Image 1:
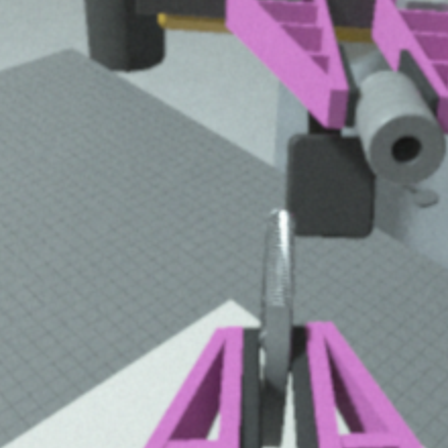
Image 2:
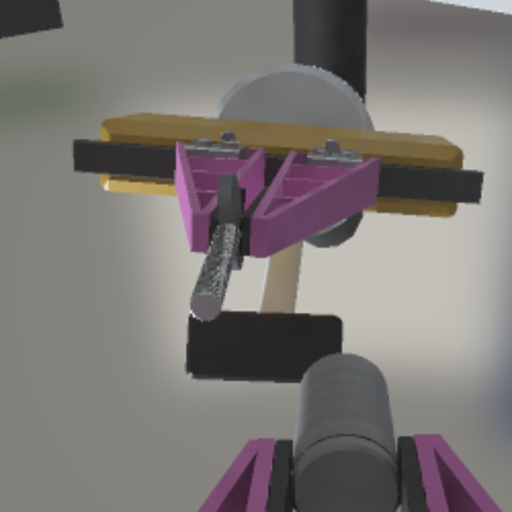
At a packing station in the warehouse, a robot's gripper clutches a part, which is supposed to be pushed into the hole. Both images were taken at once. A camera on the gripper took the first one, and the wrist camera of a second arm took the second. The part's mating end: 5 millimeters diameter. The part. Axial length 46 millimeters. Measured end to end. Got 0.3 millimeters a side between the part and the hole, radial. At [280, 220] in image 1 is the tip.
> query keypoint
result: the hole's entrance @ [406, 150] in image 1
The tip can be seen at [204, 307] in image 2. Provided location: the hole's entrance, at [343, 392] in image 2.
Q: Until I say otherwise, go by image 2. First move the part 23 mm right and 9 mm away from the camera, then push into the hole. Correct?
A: Not yet. Tilt the part's back end 2° right and 4° away from the camera, pivoting on its tip. Then make that move, and push it straight in.
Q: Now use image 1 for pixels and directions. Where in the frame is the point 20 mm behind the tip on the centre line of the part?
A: [278, 288]
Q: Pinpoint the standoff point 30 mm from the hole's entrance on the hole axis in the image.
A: [442, 231]
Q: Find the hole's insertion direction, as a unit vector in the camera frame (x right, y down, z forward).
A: [0.01, -0.40, 0.91]
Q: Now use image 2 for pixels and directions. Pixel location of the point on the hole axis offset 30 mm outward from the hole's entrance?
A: [341, 319]
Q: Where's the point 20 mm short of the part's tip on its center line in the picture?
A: [220, 258]
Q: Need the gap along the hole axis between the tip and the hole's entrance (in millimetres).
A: 2 mm
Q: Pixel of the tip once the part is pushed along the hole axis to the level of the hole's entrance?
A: [202, 312]
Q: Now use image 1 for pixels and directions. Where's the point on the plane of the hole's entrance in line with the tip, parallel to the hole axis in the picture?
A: [280, 214]
